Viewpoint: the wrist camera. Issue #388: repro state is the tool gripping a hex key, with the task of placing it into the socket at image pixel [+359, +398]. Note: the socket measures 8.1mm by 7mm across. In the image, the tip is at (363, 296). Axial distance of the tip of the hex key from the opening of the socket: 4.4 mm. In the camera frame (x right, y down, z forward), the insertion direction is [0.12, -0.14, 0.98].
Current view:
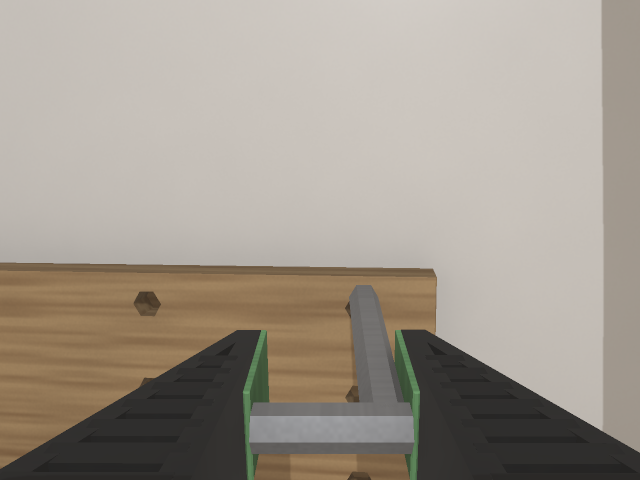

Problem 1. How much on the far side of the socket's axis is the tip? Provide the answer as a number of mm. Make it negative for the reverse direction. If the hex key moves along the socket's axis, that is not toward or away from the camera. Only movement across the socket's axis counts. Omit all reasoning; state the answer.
-29
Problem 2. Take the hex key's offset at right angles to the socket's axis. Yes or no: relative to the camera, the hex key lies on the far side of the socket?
No
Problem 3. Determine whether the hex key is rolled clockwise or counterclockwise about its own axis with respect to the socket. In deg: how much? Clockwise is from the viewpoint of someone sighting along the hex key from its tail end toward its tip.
0°
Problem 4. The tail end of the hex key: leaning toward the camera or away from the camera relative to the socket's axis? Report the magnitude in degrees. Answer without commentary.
Away, 5°
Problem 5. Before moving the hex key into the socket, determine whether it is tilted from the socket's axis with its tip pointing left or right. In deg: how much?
Left, 6°
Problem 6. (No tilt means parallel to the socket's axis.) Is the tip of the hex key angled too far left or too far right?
Too far left
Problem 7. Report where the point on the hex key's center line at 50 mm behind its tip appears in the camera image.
(381, 398)
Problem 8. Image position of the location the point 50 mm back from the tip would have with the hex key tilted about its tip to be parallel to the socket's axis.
(352, 368)
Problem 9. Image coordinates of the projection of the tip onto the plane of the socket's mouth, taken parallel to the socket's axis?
(364, 292)
